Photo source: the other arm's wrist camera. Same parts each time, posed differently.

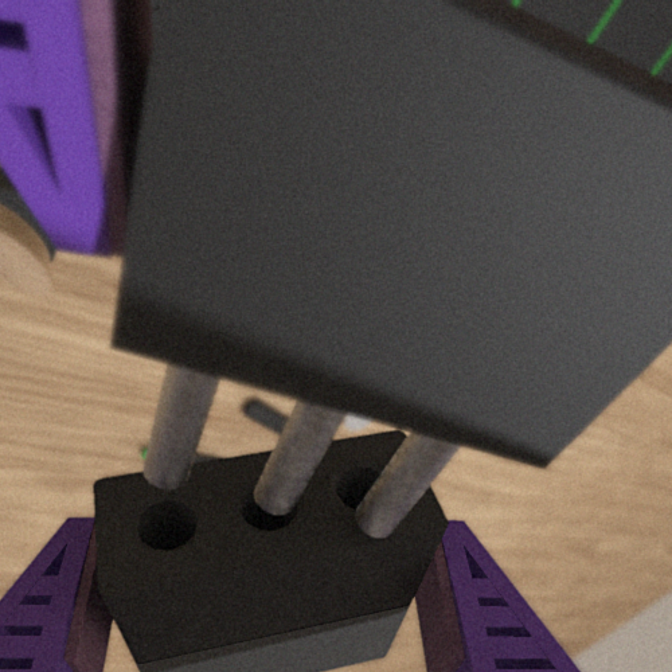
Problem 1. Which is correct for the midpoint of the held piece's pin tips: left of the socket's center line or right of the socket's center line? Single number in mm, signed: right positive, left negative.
0.6
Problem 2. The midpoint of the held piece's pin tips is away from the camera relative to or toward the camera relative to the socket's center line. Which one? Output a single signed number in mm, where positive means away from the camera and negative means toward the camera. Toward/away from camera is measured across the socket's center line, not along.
-2.3
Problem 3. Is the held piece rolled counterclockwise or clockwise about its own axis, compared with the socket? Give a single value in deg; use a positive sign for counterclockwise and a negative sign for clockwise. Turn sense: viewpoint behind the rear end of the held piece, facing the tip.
-15
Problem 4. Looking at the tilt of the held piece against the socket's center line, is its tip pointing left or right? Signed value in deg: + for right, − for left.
-17
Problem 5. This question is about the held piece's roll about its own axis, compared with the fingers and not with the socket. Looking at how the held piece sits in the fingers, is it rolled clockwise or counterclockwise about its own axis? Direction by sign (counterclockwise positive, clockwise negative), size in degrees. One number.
0

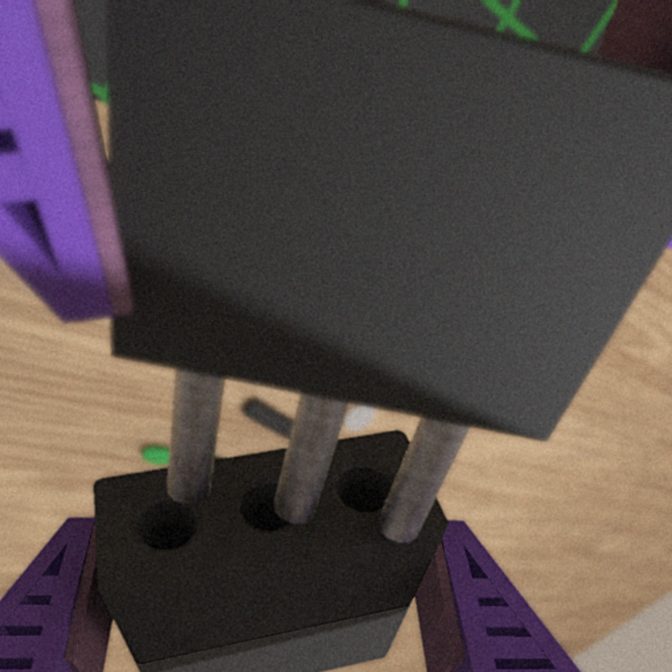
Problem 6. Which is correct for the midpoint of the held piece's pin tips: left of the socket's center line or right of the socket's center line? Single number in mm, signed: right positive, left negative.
3.0
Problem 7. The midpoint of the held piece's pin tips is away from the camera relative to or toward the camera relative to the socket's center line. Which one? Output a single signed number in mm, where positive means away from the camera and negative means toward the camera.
-2.2
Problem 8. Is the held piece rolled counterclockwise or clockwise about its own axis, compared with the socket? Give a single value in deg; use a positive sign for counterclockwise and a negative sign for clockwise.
-19
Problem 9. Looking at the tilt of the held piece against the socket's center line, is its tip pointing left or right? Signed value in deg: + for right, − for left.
-8
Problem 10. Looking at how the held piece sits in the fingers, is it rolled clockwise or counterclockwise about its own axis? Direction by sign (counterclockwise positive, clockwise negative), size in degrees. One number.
-18
